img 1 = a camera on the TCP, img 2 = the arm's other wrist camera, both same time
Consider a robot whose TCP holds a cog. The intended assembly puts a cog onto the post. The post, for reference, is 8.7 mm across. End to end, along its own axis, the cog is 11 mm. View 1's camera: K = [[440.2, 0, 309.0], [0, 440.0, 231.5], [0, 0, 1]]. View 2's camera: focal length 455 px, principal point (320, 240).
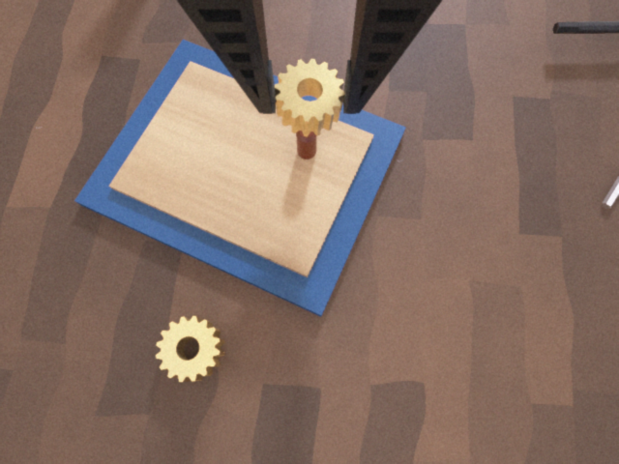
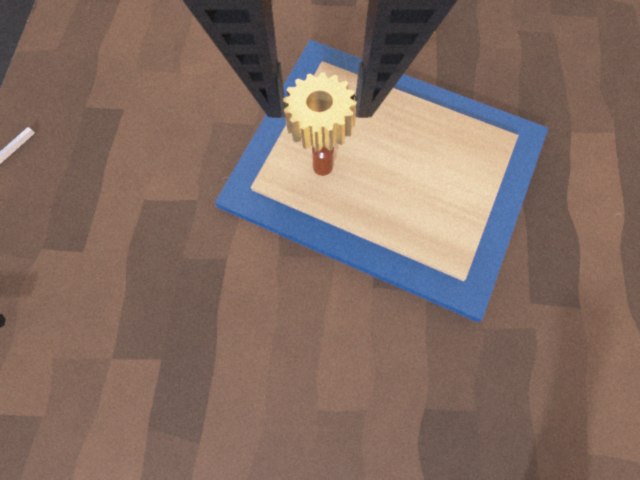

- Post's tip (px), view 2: (323, 146)
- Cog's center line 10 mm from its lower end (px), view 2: (319, 104)
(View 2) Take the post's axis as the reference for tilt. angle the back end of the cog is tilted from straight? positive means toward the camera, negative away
-4°
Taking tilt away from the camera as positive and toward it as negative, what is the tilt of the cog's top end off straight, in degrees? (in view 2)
+4°
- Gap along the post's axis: 17 mm
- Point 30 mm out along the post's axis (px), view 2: (323, 99)
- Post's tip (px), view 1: (306, 131)
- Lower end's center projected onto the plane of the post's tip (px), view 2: (320, 147)
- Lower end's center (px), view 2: (320, 122)
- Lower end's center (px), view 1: (308, 106)
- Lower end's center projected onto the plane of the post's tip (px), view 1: (308, 130)
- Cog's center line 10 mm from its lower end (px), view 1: (309, 91)
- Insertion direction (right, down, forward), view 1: [0.00, 0.30, 0.95]
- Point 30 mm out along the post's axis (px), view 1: (305, 86)
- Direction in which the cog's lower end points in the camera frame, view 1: [-0.04, 0.24, 0.97]
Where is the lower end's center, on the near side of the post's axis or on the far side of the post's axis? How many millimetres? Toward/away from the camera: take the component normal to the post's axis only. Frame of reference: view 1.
0 mm
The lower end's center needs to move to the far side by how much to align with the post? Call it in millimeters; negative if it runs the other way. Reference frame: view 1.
0
